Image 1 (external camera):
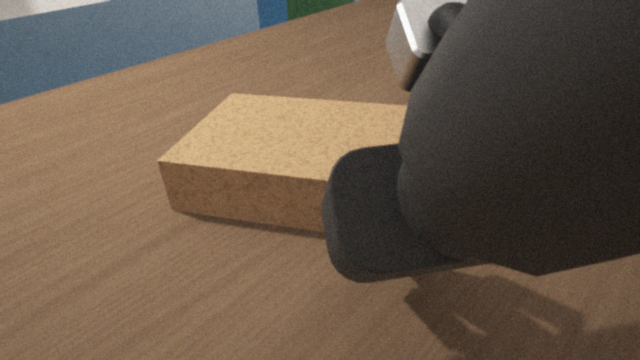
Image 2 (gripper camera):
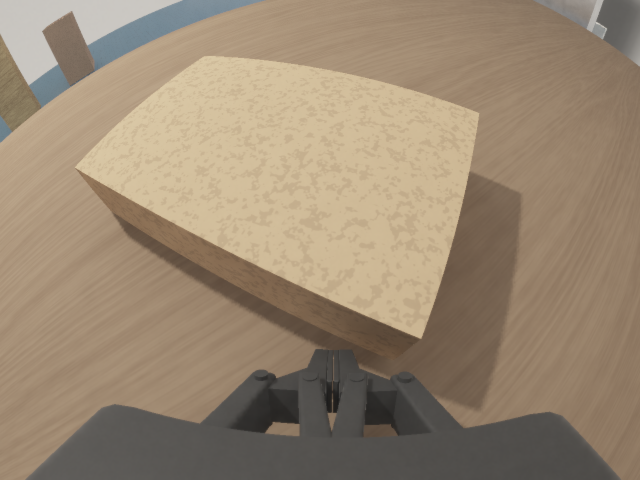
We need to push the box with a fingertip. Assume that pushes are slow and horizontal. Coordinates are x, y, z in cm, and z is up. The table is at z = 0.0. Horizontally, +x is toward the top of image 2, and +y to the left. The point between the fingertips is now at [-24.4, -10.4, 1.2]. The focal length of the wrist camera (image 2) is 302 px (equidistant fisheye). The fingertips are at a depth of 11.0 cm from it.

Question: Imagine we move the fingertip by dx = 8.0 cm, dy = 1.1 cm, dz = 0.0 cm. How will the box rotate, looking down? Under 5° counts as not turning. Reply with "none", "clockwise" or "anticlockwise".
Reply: anticlockwise
